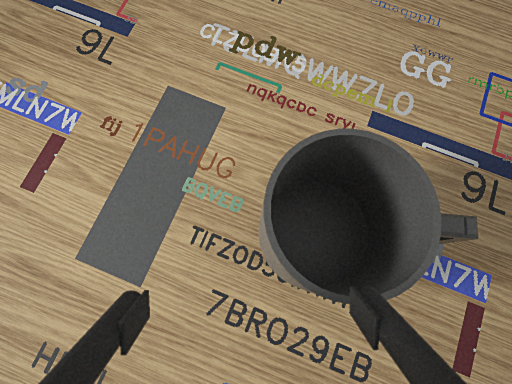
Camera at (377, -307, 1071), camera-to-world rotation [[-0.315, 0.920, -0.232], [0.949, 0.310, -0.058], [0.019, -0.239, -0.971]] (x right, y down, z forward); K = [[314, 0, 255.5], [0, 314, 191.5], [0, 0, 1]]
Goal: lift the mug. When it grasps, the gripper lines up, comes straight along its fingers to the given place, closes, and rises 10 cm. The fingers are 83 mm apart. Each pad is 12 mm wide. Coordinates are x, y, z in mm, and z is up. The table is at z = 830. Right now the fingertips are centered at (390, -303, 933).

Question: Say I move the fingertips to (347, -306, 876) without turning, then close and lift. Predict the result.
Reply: It's held firmly, and lifts cleanly.

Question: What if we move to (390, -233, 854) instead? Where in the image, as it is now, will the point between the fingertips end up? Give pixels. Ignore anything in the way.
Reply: (352, 324)

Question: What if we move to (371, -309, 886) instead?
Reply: (250, 256)
